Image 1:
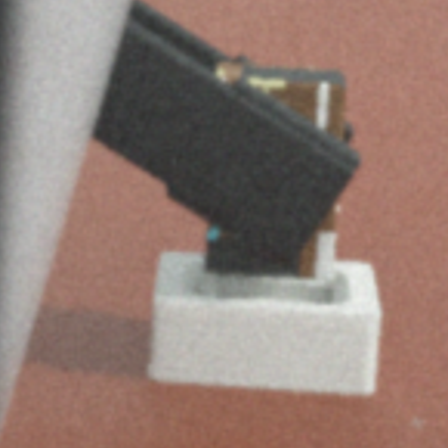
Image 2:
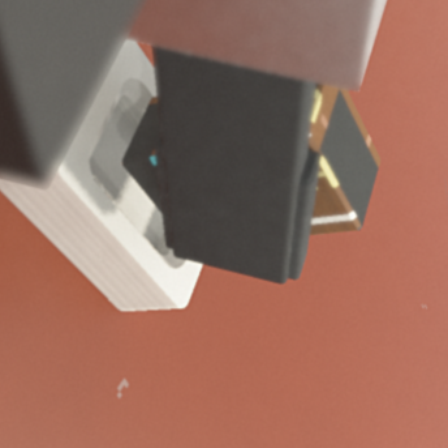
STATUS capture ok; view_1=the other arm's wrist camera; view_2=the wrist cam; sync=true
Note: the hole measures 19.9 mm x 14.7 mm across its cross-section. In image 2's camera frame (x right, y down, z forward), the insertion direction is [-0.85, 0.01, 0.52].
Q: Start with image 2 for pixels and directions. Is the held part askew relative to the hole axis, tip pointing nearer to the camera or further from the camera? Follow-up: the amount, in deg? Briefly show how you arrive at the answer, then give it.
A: Tip at (169, 174)
20 mm back along its center line: (292, 155)
If it were straight, that would be at (292, 154)
The difference has a component of 0.1 px further from the camera
At about 3.68 px/mm, that's 0.1 / 3.68 = 0.0 mm
Its tail end leans asin(0.0 / 20) = 0° that way
=> 0°
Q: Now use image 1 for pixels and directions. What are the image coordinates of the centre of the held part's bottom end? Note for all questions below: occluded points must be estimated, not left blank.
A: (267, 266)
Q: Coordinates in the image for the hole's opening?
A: (265, 282)
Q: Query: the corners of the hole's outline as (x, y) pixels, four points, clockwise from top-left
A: (197, 263), (333, 272), (337, 301), (195, 292)
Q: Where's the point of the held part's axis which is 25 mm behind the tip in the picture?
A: (279, 93)
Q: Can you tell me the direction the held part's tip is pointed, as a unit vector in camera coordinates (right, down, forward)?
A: [-0.03, 0.96, 0.27]
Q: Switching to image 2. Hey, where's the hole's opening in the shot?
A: (156, 176)
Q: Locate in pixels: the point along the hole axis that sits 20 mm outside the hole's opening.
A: (276, 156)
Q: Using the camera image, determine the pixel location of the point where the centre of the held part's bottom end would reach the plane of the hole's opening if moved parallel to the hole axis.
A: (156, 177)
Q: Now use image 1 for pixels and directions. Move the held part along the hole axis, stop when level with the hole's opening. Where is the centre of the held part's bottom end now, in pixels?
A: (266, 282)
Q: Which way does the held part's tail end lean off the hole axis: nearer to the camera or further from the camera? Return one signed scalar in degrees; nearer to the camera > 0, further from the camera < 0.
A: 0
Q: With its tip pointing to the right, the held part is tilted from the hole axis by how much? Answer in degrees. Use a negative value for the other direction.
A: 0
